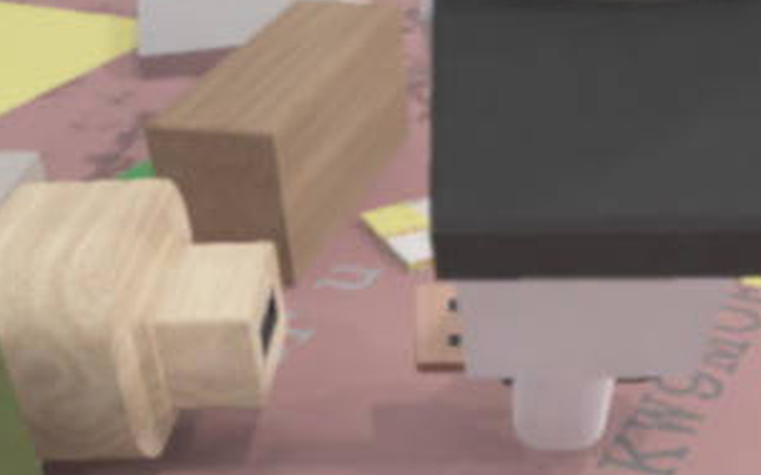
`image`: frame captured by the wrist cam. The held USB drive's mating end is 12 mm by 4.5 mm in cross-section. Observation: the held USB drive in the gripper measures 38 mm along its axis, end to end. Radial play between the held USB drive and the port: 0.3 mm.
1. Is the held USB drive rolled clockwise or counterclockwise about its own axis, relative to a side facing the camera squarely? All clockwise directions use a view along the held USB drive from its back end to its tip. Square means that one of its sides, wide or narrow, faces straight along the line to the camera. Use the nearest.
clockwise
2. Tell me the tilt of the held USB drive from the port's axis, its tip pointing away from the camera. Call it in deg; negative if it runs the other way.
0
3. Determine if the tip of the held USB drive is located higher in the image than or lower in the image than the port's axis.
lower
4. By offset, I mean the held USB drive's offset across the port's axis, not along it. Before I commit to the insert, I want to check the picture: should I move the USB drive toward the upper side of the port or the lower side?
Move it toward the upper side in the picture.
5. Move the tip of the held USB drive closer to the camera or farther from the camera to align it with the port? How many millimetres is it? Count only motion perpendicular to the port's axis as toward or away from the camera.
farther, 1.8 mm
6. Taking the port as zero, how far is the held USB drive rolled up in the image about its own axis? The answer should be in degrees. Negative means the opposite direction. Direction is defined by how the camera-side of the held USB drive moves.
-38
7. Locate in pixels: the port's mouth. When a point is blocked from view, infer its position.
x=268, y=322
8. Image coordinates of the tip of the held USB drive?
x=416, y=329
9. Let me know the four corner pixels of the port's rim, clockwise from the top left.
x=273, y=285, x=278, y=315, x=264, y=360, x=259, y=329
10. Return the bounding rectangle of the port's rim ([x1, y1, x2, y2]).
[259, 285, 278, 360]
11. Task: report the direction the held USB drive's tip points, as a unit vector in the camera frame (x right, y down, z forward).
[-1.00, 0.02, 0.03]
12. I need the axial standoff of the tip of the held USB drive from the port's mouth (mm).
21.6 mm
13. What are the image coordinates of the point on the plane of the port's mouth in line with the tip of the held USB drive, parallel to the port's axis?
x=266, y=333
